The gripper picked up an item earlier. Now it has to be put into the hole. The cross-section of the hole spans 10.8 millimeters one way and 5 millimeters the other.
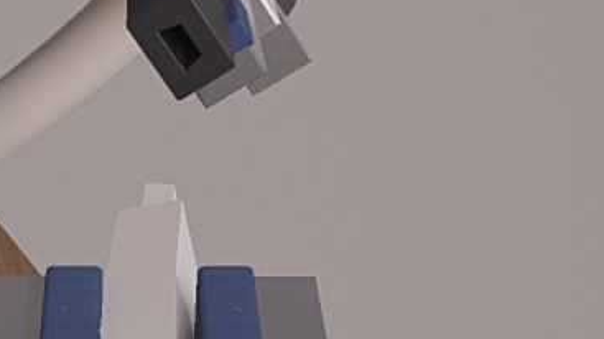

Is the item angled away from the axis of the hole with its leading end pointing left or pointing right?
Right
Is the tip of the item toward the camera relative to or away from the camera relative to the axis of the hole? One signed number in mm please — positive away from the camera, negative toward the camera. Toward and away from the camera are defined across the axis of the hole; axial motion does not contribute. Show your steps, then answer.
Leading end at (165, 208), hole at (181, 46)
Gap along the axis ≈ 64.8 mm
Pushed straight in, it lands at (158, 62)
Its miss has a component of 14.4 px away from the camera
Scale that way ≈ 4.52 px/mm
Offset = 14.4 / 4.52 = 3.2 mm
Answer: 3.2
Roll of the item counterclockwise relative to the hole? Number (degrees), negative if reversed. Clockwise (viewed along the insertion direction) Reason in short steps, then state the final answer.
Across its leading end, its midline runs from (153, 210) to (178, 205)
Matched to the hole, that would run from (155, 214) to (176, 201)
So it's rolled about 21° clockwise
Answer: -21
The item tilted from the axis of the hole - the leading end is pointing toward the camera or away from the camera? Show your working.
If it were straight, the item would be seen about 28° from end-on
It's seen about 20° from end-on
Its rear end leans 28 - 20 = 8° toward the camera, so its leading end points away from the camera
Answer: Away
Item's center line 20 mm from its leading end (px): (160, 253)
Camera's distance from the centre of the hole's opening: 26.4 cm
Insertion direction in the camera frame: [-0.01, -0.49, 0.87]
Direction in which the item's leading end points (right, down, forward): [0.05, -0.36, 0.93]
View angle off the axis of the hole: 21 deg
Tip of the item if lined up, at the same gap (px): (194, 188)
